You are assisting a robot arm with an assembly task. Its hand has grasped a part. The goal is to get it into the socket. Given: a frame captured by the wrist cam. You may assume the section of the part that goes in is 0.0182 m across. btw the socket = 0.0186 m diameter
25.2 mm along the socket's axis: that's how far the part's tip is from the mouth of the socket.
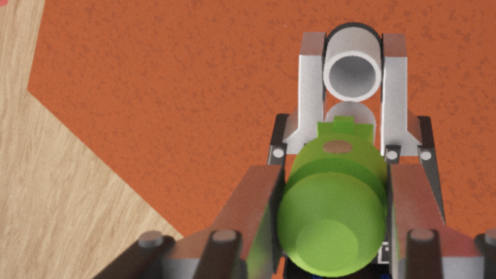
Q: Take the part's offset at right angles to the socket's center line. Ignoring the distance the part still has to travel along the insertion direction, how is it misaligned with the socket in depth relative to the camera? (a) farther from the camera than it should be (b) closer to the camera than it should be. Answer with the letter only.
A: a
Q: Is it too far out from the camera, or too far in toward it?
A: Too far out from the camera, 5.8 mm.
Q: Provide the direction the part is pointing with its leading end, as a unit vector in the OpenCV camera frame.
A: [0.06, -0.35, 0.93]
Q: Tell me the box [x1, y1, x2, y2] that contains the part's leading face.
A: [326, 101, 374, 145]
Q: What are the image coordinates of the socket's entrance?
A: (352, 77)
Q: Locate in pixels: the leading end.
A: (350, 123)
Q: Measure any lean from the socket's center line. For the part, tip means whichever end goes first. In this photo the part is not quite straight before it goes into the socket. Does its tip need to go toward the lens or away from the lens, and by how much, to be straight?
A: Toward the lens, 7°
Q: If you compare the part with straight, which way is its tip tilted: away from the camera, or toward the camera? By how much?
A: Away from the camera, 7 degrees
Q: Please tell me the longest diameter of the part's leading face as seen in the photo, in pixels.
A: 48
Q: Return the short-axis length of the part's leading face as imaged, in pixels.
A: 44
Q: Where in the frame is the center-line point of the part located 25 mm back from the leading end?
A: (344, 155)
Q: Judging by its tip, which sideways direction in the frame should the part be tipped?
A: Left
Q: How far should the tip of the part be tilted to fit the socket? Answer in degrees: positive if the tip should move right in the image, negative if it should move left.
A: -3°
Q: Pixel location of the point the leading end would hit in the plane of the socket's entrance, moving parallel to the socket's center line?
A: (352, 90)
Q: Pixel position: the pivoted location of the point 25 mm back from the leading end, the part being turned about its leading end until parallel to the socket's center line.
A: (348, 164)
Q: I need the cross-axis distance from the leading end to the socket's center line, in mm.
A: 5.8
